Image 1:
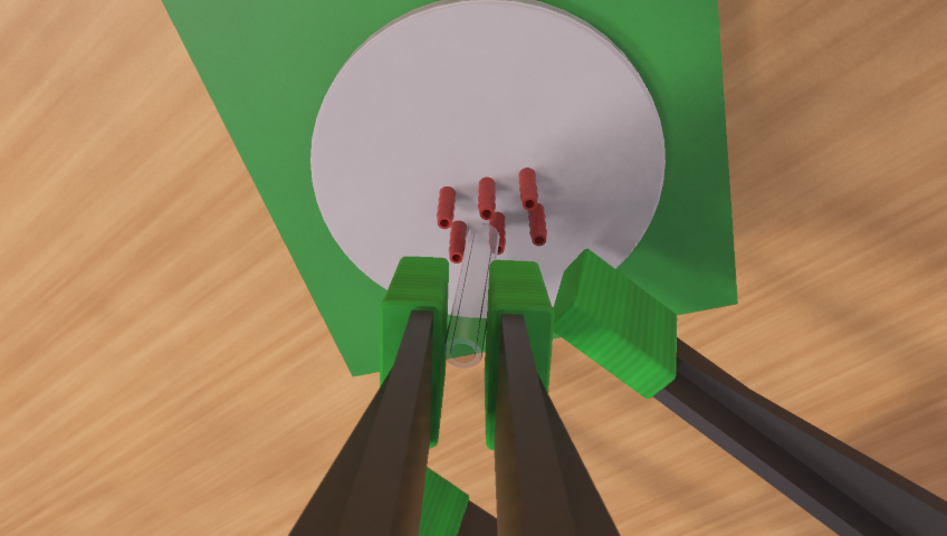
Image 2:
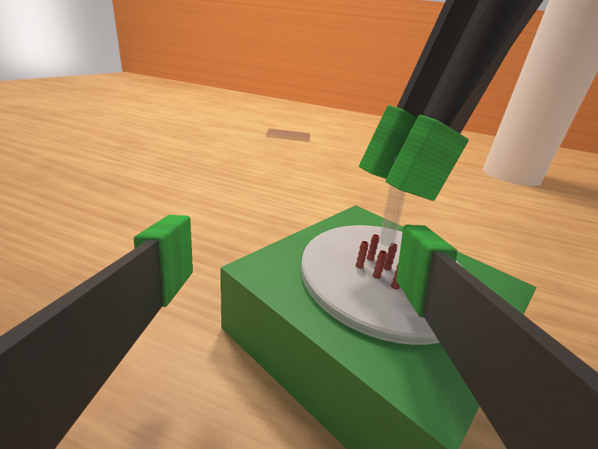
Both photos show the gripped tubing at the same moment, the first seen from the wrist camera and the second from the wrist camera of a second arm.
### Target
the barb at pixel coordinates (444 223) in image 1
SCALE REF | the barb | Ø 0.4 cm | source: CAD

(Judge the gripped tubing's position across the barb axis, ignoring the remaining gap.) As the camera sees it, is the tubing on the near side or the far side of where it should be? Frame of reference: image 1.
the far side

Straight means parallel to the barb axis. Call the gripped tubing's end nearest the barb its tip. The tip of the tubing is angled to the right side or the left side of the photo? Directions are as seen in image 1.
It is angled to the right side.

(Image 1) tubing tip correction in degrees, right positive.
-5

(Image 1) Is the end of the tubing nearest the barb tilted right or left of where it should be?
right

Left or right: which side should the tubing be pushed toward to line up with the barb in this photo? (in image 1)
left

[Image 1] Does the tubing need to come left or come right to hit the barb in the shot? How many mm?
Left, 8.6 mm
